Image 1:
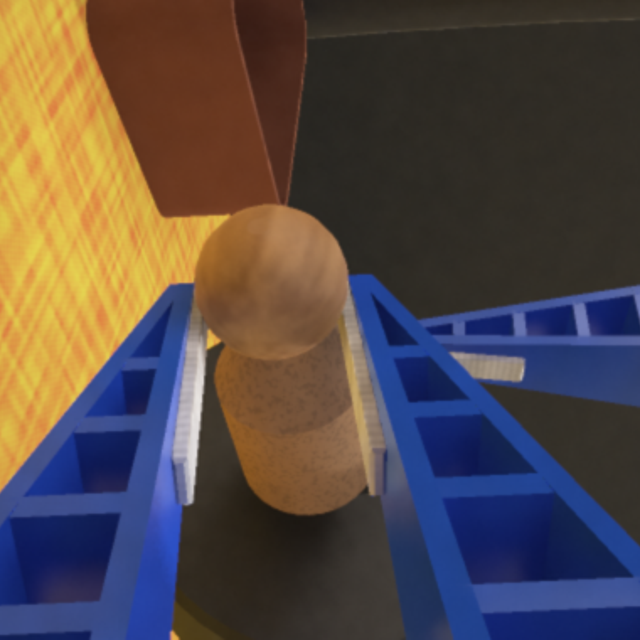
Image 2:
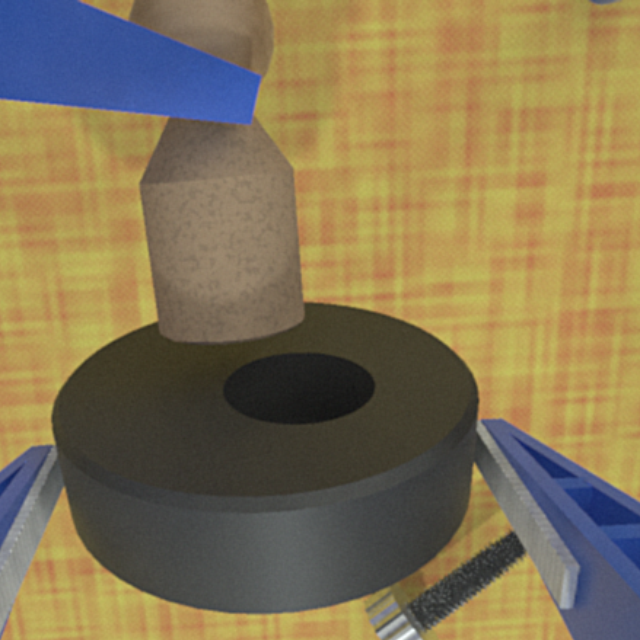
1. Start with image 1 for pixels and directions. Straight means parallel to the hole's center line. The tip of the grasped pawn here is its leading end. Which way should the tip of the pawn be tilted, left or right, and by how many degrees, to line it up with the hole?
Left, 9 degrees
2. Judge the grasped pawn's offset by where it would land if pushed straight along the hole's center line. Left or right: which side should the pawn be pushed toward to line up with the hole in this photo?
right
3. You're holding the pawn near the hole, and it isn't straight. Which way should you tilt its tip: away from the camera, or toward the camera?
toward
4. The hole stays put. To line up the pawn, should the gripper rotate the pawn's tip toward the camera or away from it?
Rotate the tip 2° toward the camera.
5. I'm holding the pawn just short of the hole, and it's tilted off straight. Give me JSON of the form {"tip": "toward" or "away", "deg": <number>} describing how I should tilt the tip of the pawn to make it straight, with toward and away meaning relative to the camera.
{"tip": "toward", "deg": 2}
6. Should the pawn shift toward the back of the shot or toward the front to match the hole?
Toward the back
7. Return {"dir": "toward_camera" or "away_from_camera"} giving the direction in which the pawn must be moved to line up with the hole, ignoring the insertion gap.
{"dir": "away_from_camera"}
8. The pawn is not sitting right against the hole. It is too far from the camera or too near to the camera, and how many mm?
Too near to the camera, by 9.4 mm.
